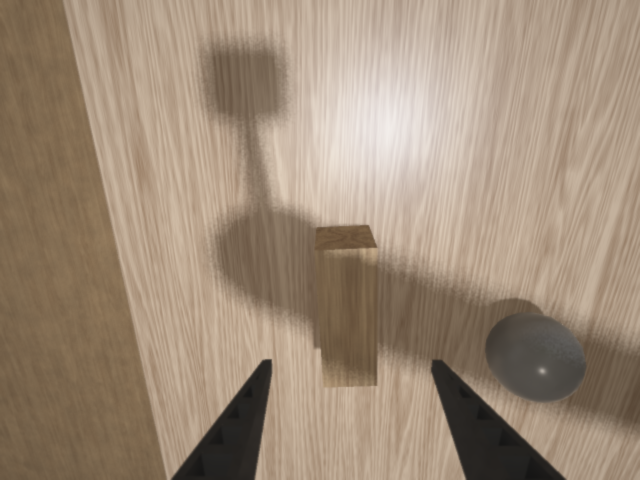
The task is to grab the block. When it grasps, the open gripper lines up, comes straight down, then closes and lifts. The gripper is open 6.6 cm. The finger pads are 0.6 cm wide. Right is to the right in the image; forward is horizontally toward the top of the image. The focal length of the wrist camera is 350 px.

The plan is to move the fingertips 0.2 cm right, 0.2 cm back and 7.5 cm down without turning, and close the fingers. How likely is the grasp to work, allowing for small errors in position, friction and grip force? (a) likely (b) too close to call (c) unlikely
b
